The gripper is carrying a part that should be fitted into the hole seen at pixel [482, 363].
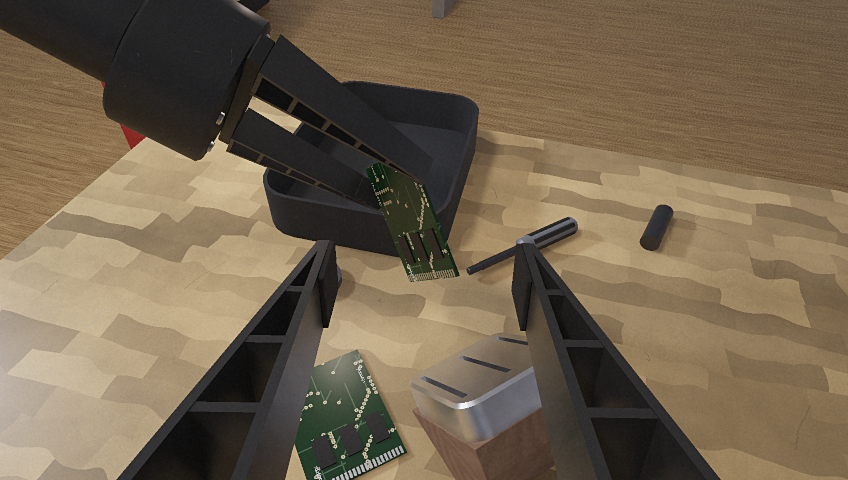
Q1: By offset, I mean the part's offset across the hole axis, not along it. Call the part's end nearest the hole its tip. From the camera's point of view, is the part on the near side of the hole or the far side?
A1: The far side.
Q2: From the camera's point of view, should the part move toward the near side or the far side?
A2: Toward the near side.
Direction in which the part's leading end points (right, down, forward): [0.36, 0.93, 0.05]
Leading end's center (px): (433, 279)
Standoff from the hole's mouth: 4.39 cm
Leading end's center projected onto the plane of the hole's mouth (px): (465, 360)
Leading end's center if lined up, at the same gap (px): (448, 277)
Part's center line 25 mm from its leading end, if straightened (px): (414, 232)
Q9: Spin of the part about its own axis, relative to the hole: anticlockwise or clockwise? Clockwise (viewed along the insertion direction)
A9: Anticlockwise
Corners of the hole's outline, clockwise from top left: (457, 358), (462, 355), (511, 369), (506, 372)
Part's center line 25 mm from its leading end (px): (414, 232)
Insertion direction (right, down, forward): [0.36, 0.93, 0.05]
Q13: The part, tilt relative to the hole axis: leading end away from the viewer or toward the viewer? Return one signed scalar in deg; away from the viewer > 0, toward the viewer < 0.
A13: 0.0
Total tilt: 0.2 degrees
